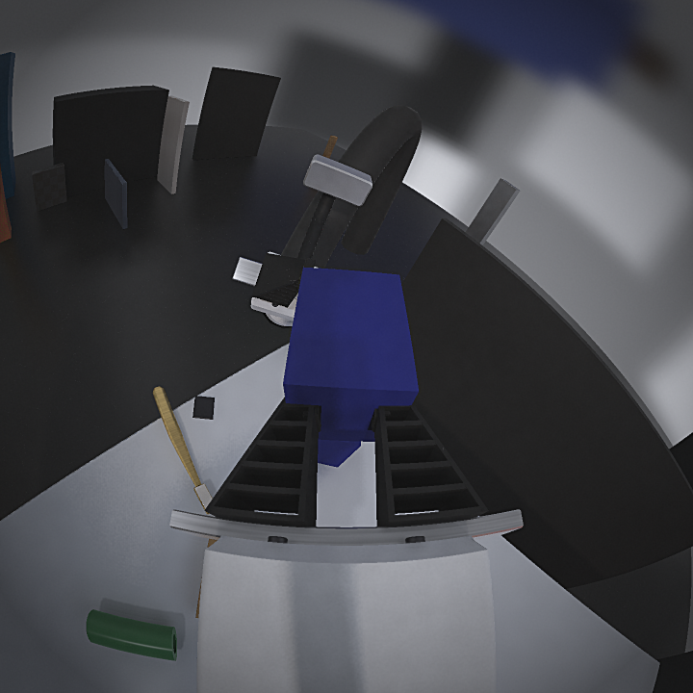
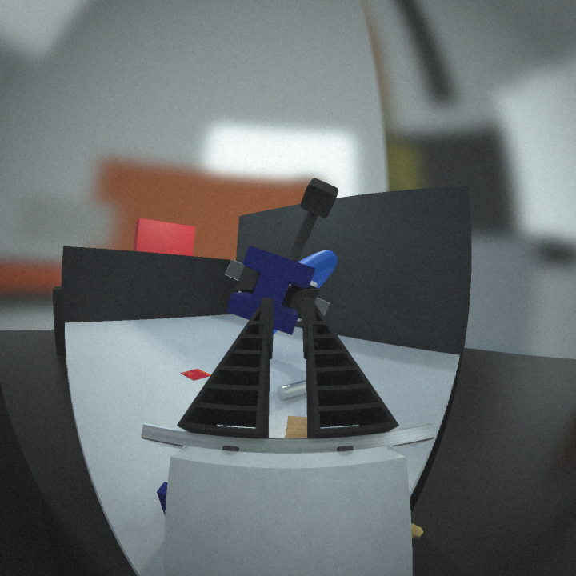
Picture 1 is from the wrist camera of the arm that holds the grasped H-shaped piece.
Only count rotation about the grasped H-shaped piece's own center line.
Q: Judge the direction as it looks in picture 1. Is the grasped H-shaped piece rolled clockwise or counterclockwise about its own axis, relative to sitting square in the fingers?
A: clockwise
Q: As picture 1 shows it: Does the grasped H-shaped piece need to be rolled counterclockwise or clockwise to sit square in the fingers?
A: counterclockwise
